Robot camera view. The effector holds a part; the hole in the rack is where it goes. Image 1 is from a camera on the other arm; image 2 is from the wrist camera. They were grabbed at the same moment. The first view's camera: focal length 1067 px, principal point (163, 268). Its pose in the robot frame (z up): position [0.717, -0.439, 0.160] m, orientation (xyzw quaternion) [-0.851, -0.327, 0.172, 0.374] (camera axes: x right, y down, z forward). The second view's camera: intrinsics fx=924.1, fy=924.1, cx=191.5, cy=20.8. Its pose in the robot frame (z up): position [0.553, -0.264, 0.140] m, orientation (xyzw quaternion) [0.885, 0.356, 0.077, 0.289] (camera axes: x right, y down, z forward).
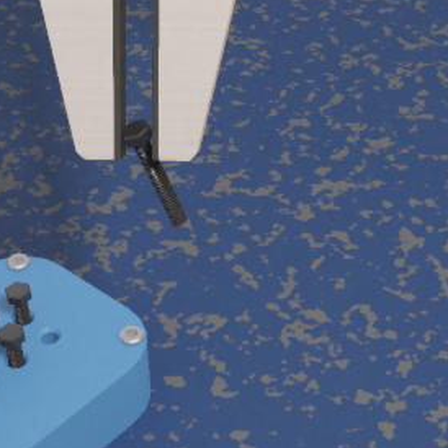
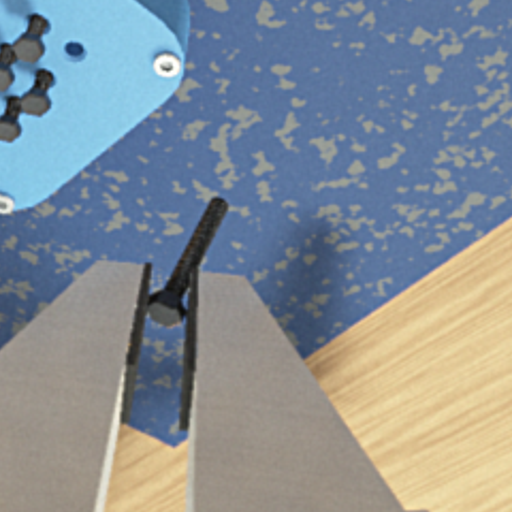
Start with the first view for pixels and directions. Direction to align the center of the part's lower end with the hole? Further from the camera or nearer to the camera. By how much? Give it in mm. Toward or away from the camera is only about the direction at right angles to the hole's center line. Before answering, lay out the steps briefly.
The first view: tip at (179, 221), hole at (49, 335)
The second view: tip at (219, 203), hole at (73, 51)
Let g be the gap along the axis, d the offset away from the first view's camera, and s the offset to the right in the first view
s ≈ 25.8 mm
In the first view it looks 15.6 mm out along the axis: 0.72 g + 0.69 d - 0.06 s = 15.6
In the second view it looks 15.2 mm out along the axis: 0.62 g - 0.72 d - 0.32 s = 15.2
Solving: g = 30.2 mm, d = -6.6 mm
So: 6.6 mm further

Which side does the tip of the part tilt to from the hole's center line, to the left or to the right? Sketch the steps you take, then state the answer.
Tip at (179, 221)
20 mm back along its center line: (135, 131)
If it were straight, that would be at (174, 123)
The difference has a component of 39.2 px to the left
At about 6.27 px/mm, that's 39.2 / 6.27 = 6.3 mm
Its rear end leans asin(6.3 / 20) = 18° that way, so its tip points to the right
So: Right

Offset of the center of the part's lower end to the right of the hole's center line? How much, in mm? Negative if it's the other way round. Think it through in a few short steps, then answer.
Tip at (179, 221), hole at (49, 335)
Gap along the axis ≈ 30.3 mm
Pushed straight in, it lands at (185, 345)
Its miss has a component of 134.6 px to the right
Scale that way ≈ 5.22 px/mm
Offset = 134.6 / 5.22 = 25.8 mm
So: +25.8

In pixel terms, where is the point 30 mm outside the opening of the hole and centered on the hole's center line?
(28, 214)

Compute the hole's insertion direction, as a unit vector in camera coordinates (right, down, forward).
[0.05, 0.75, 0.66]

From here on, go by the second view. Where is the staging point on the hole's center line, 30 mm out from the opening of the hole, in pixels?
(36, 175)

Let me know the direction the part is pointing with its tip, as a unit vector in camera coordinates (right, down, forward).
[0.38, -0.54, 0.75]

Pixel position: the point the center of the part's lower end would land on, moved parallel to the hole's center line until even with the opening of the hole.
(227, 74)
